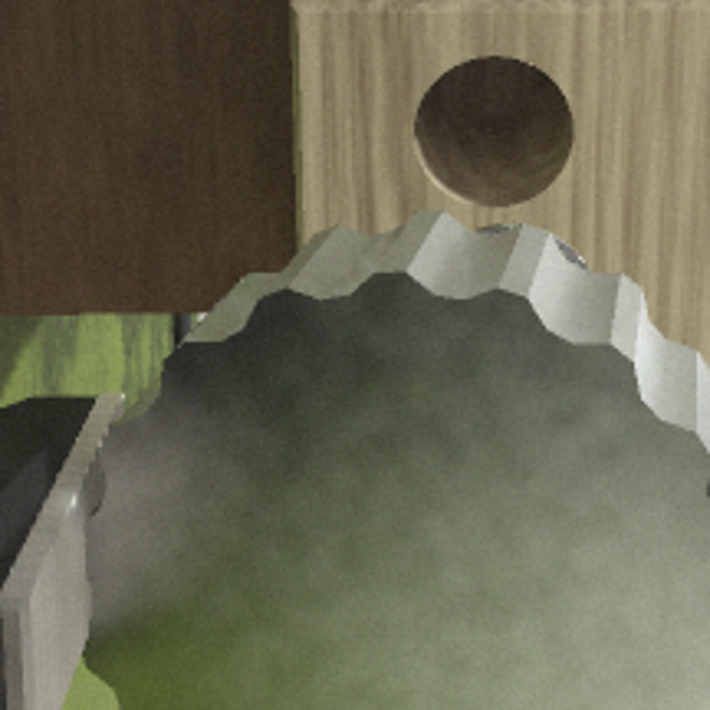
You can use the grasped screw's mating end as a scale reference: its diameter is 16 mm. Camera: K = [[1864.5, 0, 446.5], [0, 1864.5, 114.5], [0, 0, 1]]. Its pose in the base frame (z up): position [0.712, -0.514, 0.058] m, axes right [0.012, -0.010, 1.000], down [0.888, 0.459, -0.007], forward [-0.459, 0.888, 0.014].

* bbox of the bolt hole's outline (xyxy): [414, 56, 573, 207]
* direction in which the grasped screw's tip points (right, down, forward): [0.13, -0.17, 0.98]
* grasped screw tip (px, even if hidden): (513, 306)
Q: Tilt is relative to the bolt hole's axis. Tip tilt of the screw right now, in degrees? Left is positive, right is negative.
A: -7°
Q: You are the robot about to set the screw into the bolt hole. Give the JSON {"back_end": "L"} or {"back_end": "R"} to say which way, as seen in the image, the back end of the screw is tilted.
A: {"back_end": "L"}
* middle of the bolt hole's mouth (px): (493, 133)
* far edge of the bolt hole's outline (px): (502, 207)
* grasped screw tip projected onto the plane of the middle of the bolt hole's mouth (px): (494, 151)
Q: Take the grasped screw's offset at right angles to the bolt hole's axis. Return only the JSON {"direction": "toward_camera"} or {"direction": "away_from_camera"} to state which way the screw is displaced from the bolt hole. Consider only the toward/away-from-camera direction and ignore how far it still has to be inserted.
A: {"direction": "away_from_camera"}
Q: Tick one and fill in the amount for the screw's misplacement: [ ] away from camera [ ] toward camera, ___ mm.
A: Away from camera, 2.1 mm
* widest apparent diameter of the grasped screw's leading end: 165 px
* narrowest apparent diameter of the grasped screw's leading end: 157 px
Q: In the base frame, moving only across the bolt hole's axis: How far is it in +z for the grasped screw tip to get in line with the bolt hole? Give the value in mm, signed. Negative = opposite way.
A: -0.1
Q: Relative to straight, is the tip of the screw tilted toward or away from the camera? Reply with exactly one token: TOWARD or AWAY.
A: AWAY
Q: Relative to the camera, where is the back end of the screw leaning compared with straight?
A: Toward the camera
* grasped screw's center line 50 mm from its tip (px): (433, 527)
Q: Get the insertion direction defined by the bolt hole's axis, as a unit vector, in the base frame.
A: [-0.71, 0.70, 0.00]
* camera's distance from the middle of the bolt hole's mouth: 20.3 cm
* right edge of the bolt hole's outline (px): (573, 123)
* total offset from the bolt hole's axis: 2.1 mm
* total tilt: 12°
